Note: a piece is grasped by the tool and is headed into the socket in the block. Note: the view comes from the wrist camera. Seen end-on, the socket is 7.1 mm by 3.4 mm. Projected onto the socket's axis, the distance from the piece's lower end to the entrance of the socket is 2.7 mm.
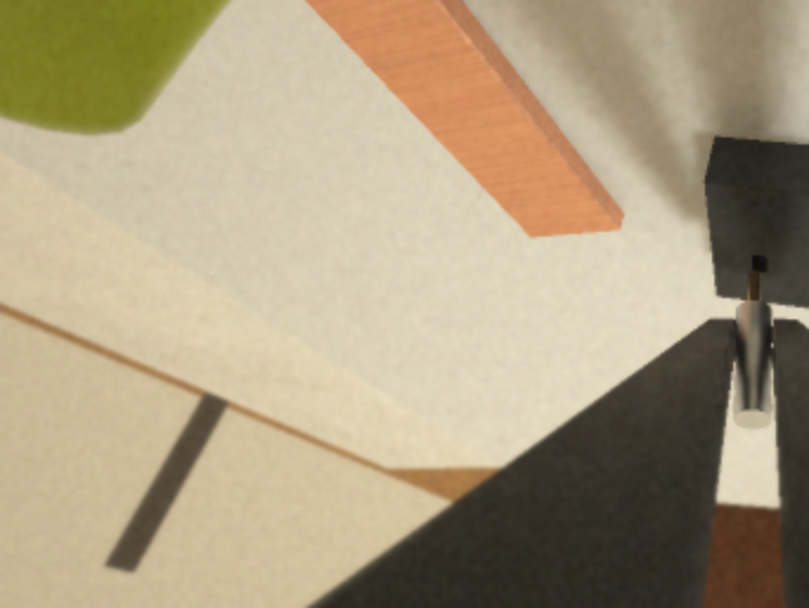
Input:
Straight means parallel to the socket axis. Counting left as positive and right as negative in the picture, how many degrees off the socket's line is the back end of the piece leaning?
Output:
-7°

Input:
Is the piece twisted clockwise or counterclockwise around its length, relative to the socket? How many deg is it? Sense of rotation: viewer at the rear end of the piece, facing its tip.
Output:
Hard to tell from this view: somewhere between 31° clockwise and 7° counterclockwise. A closer look or another angle would help.

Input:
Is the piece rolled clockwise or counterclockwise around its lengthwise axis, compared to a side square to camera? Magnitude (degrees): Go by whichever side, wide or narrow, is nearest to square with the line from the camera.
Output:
Unclear from this view: somewhere between 13° clockwise and 25° counterclockwise. I'd look again from closer, or from another side.

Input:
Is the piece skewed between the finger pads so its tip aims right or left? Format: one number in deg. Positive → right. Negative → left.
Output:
0

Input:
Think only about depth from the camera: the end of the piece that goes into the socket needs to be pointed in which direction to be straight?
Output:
Toward the camera

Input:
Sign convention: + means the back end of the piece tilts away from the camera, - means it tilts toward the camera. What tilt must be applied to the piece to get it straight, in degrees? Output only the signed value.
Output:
+5

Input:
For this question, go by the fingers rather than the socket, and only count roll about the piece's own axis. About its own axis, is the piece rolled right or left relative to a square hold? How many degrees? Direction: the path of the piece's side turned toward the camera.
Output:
Unclear from this view: probably between 21° left and 17° right. I'd look again from closer, or from another side.

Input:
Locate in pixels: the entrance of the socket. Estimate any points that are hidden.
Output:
(759, 264)

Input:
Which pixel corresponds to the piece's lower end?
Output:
(754, 277)

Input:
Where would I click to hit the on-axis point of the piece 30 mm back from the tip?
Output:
(752, 404)

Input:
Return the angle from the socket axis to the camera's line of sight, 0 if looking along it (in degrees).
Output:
59°

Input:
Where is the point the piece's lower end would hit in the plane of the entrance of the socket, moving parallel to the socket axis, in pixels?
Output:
(756, 266)

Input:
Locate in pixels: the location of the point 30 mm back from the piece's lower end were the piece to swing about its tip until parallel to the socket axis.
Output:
(732, 406)

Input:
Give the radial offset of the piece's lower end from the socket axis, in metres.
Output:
0.0016 m
